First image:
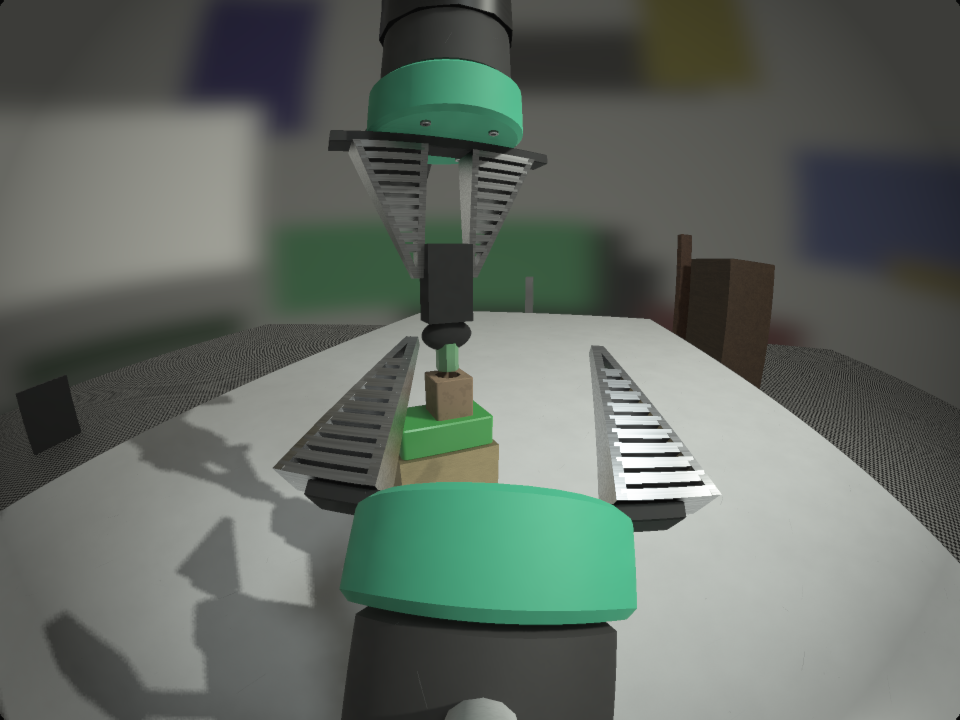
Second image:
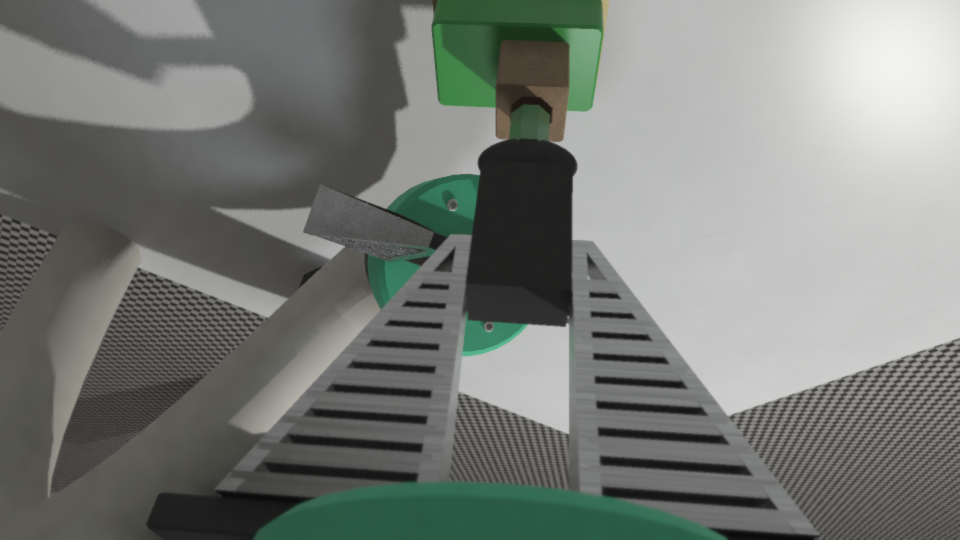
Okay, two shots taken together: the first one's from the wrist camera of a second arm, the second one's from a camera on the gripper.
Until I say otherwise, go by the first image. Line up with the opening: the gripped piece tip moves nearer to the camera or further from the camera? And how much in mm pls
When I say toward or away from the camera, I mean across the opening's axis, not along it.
nearer, 0.4 mm
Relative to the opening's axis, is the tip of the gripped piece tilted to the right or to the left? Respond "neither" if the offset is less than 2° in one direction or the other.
neither
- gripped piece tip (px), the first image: [447, 369]
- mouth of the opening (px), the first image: [448, 374]
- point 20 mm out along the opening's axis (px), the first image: [447, 337]
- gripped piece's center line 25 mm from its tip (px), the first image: [446, 321]
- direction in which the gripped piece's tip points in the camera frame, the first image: [0.00, 0.97, 0.25]
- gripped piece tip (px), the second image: [530, 119]
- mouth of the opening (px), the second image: [530, 114]
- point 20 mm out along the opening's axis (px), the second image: [527, 162]
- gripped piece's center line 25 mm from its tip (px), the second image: [526, 181]
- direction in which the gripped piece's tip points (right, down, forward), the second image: [0.09, -0.80, 0.59]
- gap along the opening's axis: 2.7 mm
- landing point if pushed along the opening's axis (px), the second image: [530, 113]
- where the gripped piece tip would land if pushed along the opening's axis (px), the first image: [447, 374]
